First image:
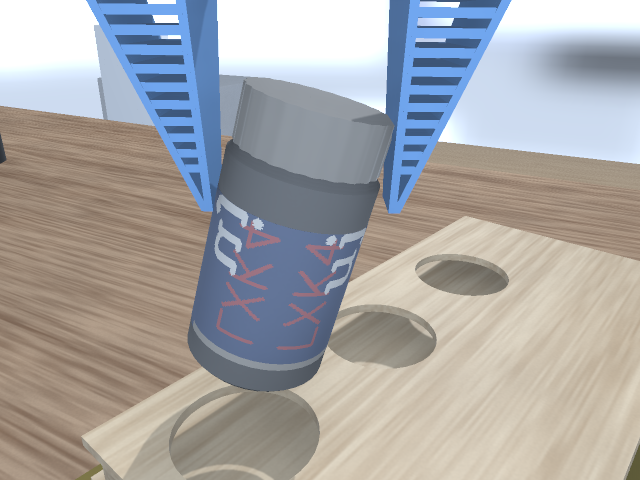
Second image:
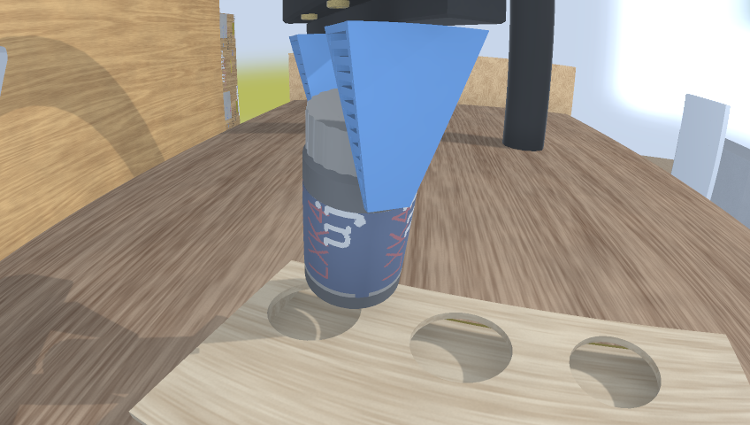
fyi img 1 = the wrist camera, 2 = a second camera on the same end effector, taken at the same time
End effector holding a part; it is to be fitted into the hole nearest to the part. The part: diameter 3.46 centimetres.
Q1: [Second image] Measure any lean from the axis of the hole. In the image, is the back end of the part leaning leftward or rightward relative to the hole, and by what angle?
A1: Rightward, 3°
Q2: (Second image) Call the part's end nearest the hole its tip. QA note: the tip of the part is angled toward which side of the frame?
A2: Left
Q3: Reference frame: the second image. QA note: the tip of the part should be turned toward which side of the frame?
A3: Right
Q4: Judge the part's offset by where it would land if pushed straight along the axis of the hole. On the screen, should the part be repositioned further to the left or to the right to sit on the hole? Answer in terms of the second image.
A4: It should be repositioned further to the left.
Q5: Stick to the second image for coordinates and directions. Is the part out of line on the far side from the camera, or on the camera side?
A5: On the far side from the camera, 2.6 mm.
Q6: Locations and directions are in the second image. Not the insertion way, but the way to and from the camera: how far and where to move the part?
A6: 2.6 mm closer to the camera
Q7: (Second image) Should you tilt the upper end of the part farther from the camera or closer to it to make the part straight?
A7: farther
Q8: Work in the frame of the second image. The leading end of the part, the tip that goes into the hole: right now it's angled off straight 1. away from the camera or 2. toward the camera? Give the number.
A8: 1
